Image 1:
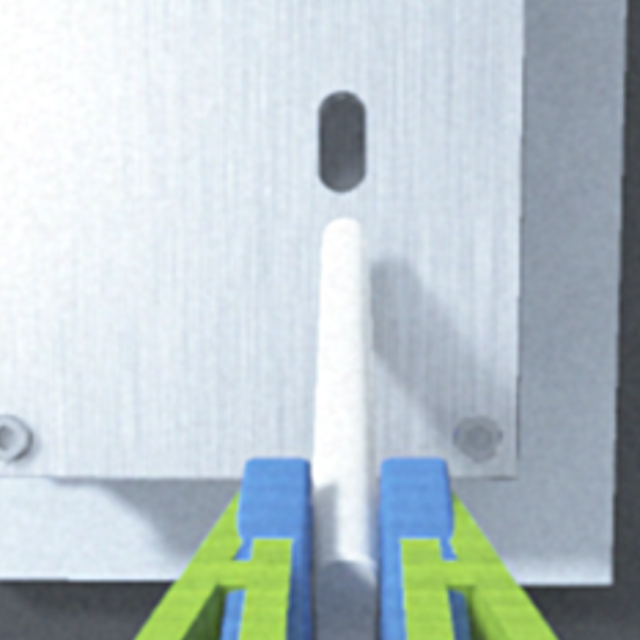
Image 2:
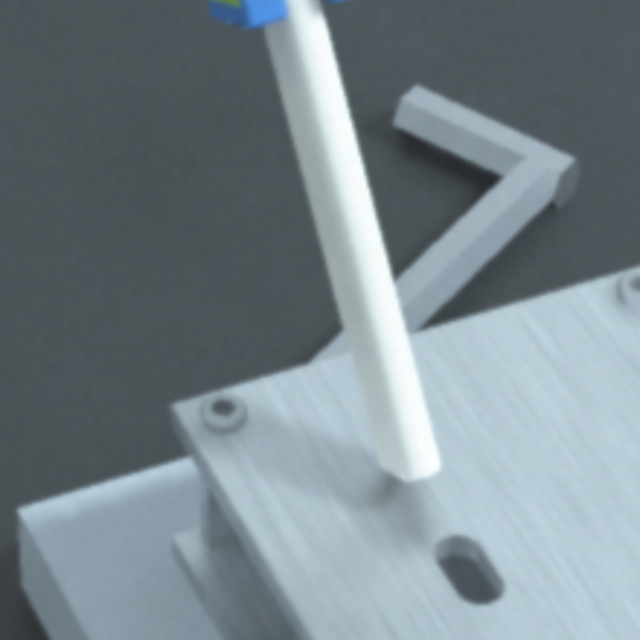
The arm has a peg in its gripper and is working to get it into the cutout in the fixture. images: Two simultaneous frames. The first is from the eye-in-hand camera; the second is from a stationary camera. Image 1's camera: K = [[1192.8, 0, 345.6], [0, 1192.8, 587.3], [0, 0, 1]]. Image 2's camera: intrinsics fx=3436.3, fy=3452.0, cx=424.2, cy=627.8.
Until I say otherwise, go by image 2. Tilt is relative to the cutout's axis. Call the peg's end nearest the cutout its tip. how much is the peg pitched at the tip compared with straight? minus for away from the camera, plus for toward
+26°
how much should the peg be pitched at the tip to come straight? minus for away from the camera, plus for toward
-26°
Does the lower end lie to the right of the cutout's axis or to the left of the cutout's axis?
Left
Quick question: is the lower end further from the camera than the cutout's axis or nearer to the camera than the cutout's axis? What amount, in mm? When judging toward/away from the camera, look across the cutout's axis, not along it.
13.8 mm further
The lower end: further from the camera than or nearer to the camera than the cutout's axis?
Further
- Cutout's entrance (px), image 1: [341, 142]
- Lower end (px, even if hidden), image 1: [346, 263]
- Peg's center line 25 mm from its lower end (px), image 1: [346, 350]
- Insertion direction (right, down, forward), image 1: [0.07, -0.11, 0.99]
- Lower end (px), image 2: [410, 468]
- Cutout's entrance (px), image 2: [469, 569]
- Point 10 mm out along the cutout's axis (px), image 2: [473, 515]
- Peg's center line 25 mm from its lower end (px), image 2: [363, 289]
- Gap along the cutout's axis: 4.0 mm
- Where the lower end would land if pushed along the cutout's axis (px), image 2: [409, 490]
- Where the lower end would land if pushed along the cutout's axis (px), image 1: [348, 268]
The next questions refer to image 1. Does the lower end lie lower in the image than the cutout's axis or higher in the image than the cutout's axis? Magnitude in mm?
16.2 mm lower
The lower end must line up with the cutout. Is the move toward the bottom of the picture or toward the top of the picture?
Up
